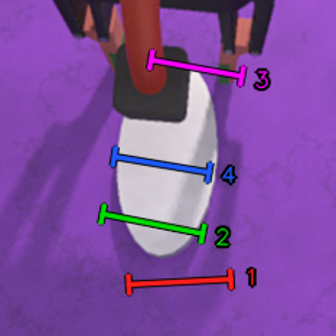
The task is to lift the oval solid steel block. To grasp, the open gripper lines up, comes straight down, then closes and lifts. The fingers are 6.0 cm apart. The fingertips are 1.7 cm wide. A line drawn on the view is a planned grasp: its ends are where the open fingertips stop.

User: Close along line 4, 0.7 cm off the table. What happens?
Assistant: A finger hits the oval solid steel block on the way in.
